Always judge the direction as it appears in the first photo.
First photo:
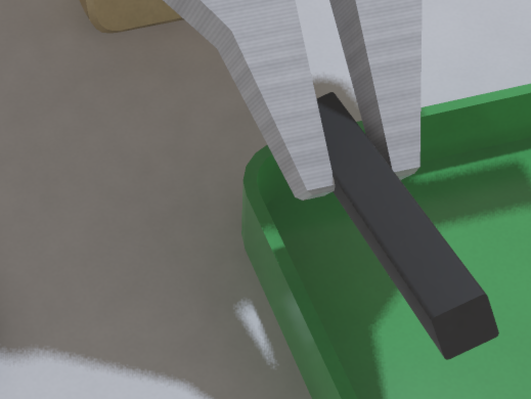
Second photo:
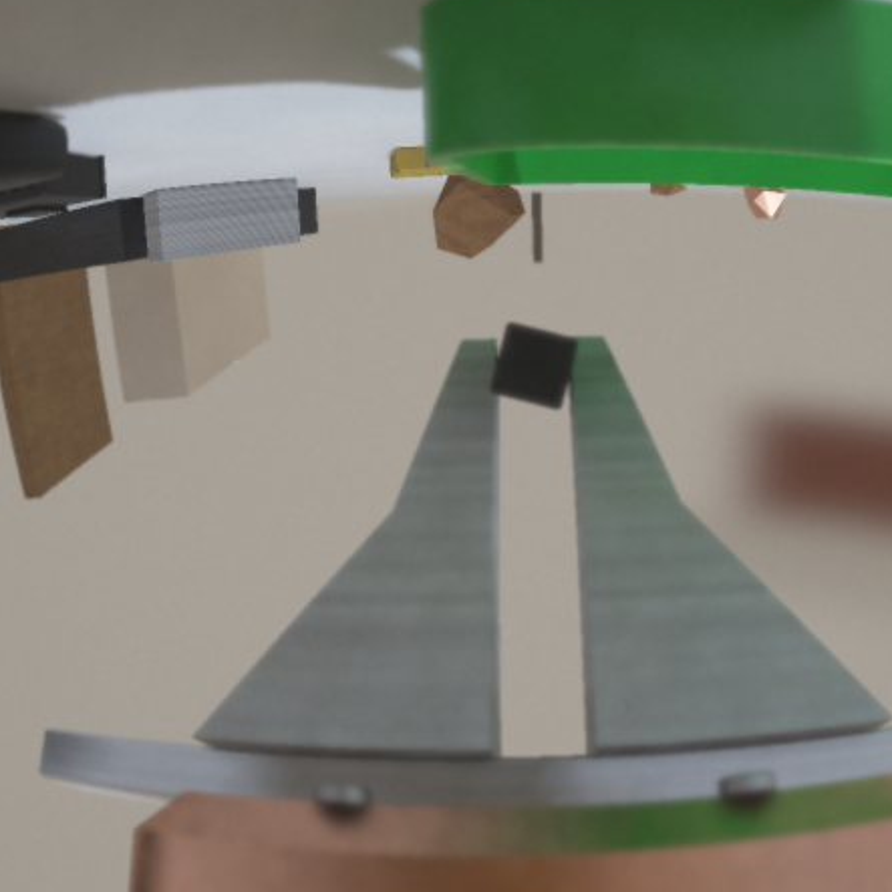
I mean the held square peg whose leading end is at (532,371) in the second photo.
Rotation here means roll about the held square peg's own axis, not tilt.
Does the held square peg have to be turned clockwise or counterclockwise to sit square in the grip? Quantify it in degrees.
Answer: 16 degrees clockwise

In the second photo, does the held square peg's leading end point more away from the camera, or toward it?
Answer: away

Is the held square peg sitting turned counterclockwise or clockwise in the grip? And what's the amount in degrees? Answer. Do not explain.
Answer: 16 degrees counterclockwise
